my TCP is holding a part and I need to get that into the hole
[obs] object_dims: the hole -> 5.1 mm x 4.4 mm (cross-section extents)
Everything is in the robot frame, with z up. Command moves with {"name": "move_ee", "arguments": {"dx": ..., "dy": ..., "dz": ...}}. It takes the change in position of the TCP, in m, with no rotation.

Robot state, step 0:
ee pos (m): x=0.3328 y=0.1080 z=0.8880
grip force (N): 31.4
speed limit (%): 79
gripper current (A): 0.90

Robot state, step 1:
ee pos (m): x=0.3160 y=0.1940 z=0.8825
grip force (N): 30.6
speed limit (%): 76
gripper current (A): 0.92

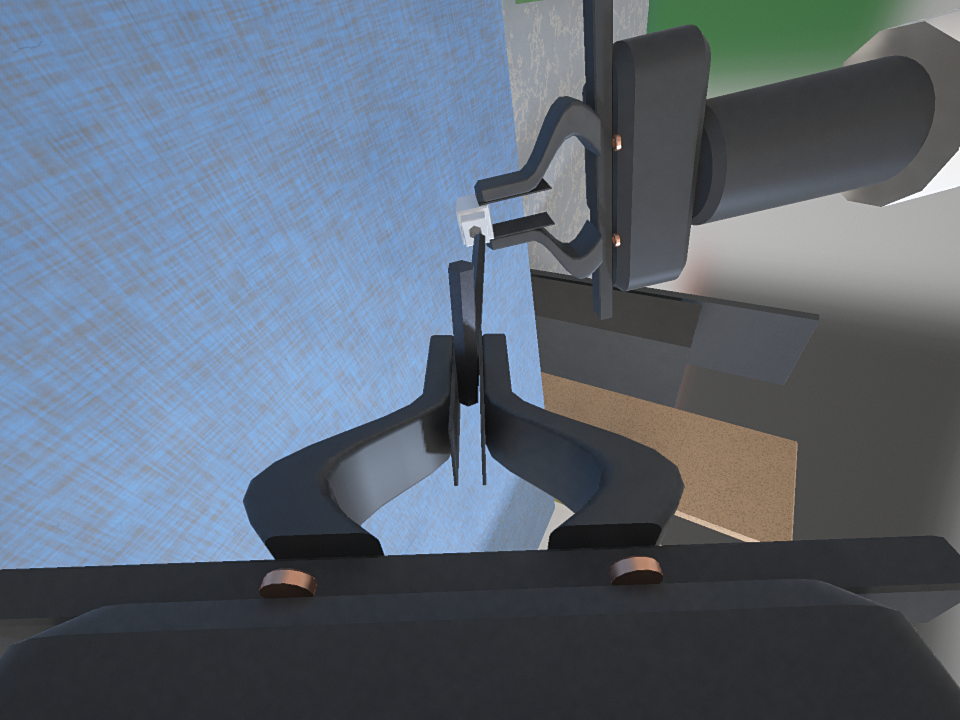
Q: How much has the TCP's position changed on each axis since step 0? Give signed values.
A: x=-0.0168 y=0.0860 z=-0.0055
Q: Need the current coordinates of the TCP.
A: x=0.3160 y=0.1940 z=0.8825
